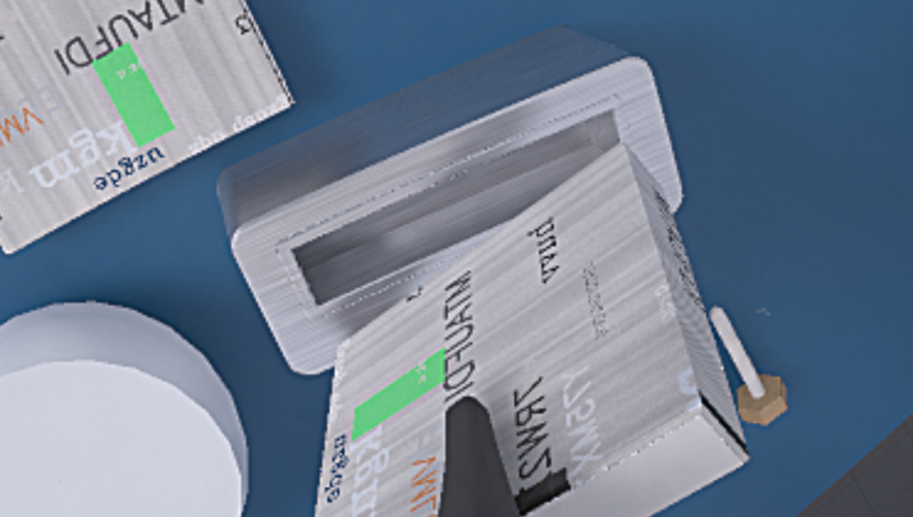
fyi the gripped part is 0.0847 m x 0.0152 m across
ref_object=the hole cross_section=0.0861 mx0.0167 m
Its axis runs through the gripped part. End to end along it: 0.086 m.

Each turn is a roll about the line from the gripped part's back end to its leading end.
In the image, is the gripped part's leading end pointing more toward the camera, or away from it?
Away
